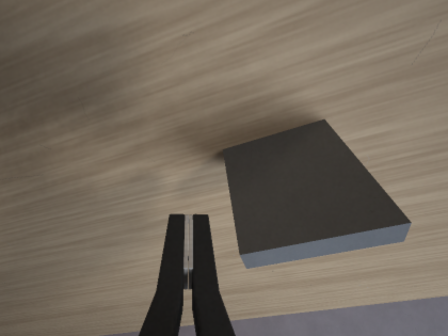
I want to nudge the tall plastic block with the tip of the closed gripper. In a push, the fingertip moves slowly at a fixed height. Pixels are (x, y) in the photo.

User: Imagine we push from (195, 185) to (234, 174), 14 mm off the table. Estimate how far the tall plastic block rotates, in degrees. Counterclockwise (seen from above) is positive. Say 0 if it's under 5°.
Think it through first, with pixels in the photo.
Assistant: In the photo, it goes mostly right.
The center of mass is at (290, 184). Projected to the push's height, it's at (279, 157).
The push's line passes through the center of mass.
Pushing right, through the center of mass, slides it with almost no turn.
Answer: 0
